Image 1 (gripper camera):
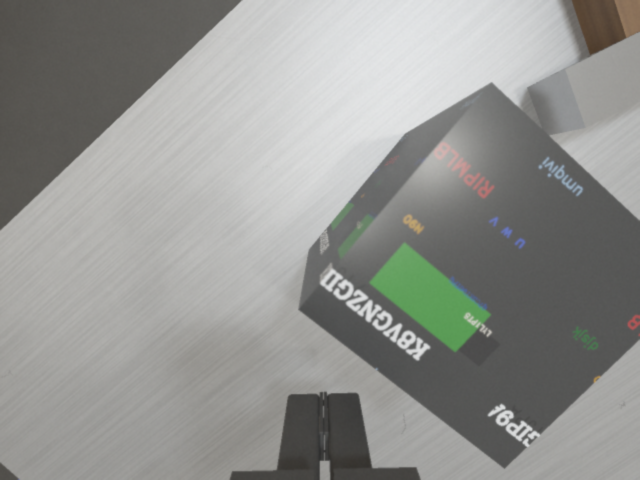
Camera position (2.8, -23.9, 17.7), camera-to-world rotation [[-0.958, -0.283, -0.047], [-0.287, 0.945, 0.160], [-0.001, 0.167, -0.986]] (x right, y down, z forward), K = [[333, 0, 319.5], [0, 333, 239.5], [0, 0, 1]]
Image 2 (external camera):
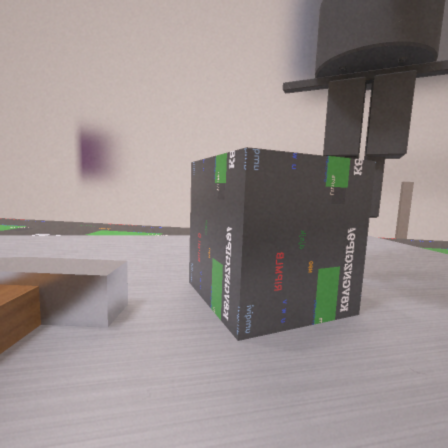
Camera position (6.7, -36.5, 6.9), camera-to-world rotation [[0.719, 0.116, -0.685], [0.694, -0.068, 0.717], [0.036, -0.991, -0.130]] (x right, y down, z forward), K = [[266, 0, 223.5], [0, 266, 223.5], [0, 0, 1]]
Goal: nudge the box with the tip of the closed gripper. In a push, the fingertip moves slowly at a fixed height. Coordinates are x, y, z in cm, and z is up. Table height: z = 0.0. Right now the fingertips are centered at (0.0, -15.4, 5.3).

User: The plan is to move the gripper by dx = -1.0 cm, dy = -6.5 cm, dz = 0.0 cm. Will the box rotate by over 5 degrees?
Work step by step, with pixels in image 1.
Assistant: The push goes from (323, 403) to (398, 263).
In image 1, it goes mostly up.
The center of mass is at (442, 259). Projected to the push's height, it's at (451, 265).
The push's line passes left of the center of mass.
Pushing up, left of the center of mass, turns it clockwise.
Answer: Yes
